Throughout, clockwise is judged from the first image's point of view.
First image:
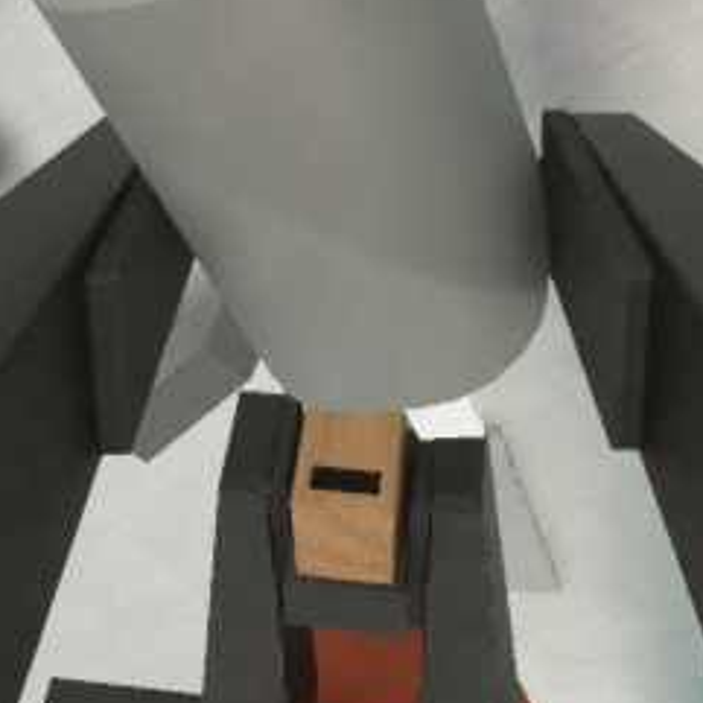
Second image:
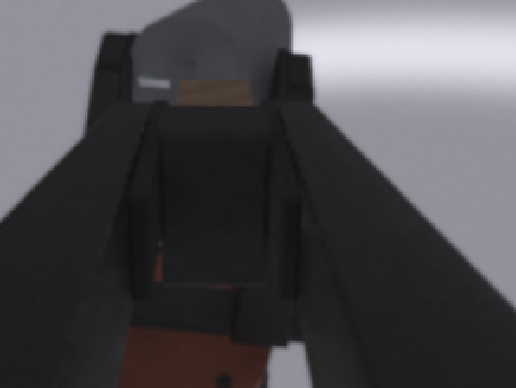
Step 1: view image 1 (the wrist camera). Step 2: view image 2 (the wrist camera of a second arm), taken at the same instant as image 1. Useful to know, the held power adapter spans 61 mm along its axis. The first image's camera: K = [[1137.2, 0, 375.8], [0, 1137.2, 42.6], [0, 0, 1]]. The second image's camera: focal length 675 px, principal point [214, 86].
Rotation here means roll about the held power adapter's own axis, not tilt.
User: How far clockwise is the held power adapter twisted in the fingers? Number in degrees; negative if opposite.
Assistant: 9
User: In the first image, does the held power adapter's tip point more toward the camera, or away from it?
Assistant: Away
